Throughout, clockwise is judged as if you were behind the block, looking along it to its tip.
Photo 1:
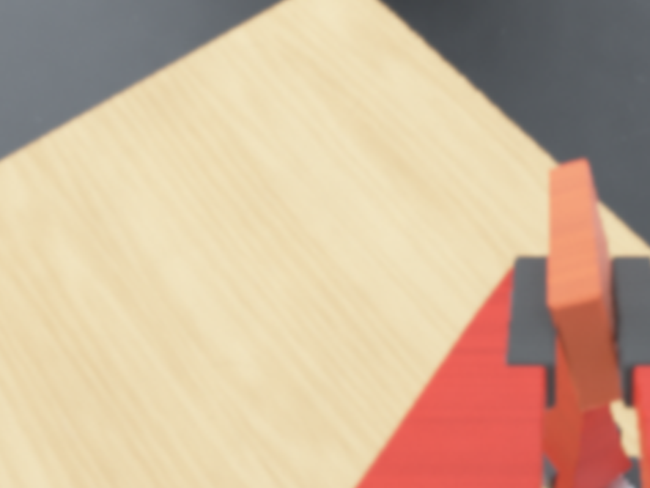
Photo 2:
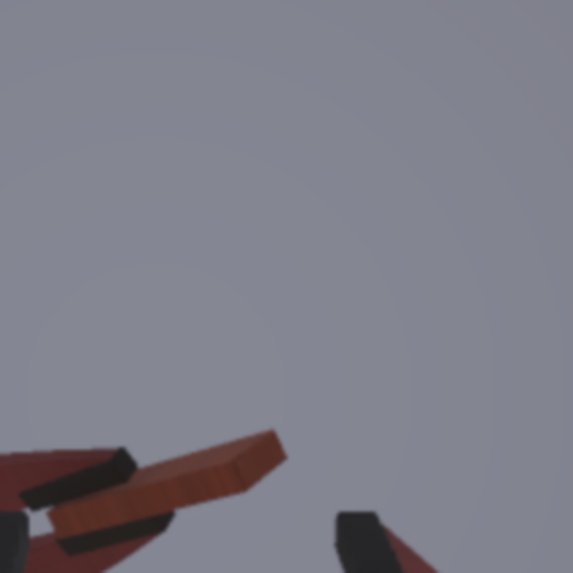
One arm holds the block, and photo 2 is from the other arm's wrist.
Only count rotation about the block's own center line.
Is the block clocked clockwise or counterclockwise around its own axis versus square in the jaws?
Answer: counterclockwise
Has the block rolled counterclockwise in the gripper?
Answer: yes
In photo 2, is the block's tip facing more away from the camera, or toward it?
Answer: toward
